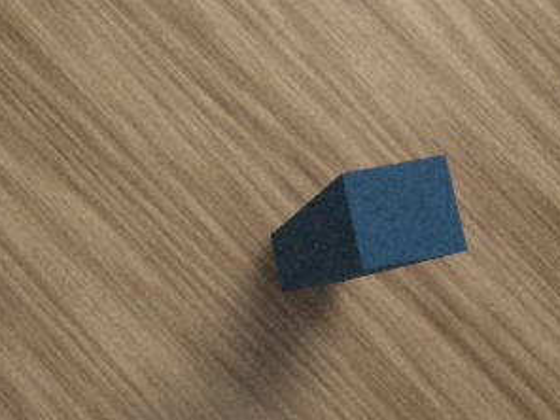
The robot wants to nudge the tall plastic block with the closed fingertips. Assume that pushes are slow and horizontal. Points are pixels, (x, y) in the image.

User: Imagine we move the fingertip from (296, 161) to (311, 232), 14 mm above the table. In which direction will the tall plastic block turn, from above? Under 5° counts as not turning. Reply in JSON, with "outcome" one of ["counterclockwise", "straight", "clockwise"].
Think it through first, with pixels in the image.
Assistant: In the image, it goes mostly down.
The center of mass is at (343, 240). Projected to the push's height, it's at (316, 253).
The push's line passes through the center of mass.
Pushing down, through the center of mass, slides it with almost no turn.
Answer: {"outcome": "straight"}
